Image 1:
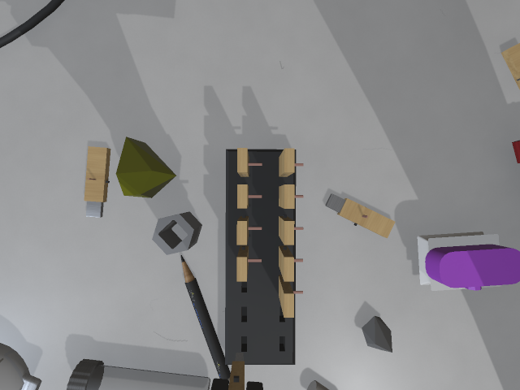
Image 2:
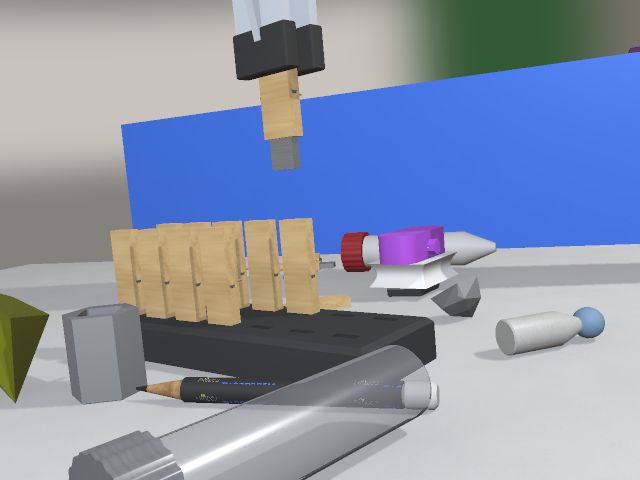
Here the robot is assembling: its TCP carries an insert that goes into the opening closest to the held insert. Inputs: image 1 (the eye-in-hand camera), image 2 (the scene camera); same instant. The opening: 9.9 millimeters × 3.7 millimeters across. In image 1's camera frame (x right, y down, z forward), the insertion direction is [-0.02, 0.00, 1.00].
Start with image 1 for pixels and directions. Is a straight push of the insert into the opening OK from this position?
Yes. It's lined up and straight, so guide it straight in.
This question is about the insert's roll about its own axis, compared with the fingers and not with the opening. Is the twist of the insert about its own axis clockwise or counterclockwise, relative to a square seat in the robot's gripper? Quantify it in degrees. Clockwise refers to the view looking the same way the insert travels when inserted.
counterclockwise, 5 degrees
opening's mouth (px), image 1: (244, 314)
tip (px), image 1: (239, 362)
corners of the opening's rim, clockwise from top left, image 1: (241, 306), (247, 306), (246, 322), (241, 322)
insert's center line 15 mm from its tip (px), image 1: (237, 382)
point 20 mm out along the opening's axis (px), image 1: (242, 327)
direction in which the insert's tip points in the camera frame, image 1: [-0.01, 0.00, 1.00]
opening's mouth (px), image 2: (301, 331)
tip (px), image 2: (286, 169)
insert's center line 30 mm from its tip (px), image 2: (278, 80)
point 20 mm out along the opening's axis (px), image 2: (296, 274)
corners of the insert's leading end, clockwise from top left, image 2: (273, 170), (293, 168), (300, 168), (279, 170)
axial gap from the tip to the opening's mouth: 56.5 mm
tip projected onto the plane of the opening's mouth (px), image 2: (301, 331)
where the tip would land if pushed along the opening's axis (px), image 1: (244, 314)
